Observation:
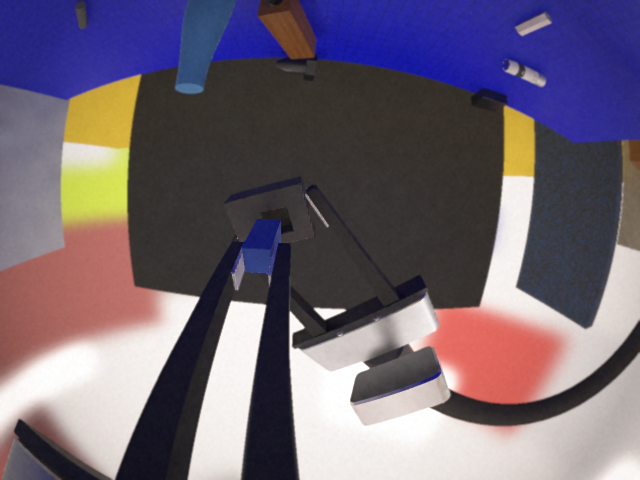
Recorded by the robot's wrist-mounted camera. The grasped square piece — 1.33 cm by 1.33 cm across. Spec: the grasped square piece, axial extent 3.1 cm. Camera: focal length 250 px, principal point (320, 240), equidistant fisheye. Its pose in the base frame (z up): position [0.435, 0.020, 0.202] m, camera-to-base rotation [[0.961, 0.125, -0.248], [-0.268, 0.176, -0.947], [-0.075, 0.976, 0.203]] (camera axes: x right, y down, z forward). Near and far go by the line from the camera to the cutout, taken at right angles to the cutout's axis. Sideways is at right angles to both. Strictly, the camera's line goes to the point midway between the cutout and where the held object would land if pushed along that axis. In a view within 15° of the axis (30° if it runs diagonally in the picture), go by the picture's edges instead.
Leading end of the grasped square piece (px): (269, 230)
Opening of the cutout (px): (277, 222)
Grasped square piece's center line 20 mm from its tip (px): (262, 248)
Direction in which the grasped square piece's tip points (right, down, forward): [0.00, -0.48, 0.88]
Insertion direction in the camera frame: [-0.02, -0.49, 0.87]
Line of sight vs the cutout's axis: 26.2 deg
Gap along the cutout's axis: 6 mm
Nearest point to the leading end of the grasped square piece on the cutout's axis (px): (275, 226)
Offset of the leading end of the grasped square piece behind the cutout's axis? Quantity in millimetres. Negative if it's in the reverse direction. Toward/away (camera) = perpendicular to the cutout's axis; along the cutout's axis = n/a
3
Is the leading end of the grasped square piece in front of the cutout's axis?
No
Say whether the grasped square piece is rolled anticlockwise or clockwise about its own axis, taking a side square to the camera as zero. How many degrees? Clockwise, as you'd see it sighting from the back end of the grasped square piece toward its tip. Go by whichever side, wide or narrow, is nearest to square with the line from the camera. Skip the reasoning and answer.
Anticlockwise, 21.8 deg
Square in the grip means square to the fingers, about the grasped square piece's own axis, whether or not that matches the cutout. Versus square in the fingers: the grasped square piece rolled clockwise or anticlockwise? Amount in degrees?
0.0 deg
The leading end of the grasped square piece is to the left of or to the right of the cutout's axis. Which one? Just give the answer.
Left
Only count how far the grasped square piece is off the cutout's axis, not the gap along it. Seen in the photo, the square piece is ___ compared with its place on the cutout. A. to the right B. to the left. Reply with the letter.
B
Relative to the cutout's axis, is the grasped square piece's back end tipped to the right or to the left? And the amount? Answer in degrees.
Left, 1.4 deg
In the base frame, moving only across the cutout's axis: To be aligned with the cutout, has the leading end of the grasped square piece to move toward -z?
Yes
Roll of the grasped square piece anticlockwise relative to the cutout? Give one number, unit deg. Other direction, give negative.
-15.7
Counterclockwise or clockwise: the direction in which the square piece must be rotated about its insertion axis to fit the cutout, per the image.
counterclockwise
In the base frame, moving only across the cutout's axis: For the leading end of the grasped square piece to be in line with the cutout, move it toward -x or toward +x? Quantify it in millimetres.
+x, 4 mm
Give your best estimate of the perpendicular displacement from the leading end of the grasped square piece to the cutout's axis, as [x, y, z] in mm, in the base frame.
[3.6, -0.5, -2.2]
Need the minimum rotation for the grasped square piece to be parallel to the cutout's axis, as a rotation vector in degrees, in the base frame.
[0, 0, -1]
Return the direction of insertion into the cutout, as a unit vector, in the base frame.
[-0.30, -0.91, -0.30]
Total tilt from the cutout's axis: 1.5 deg
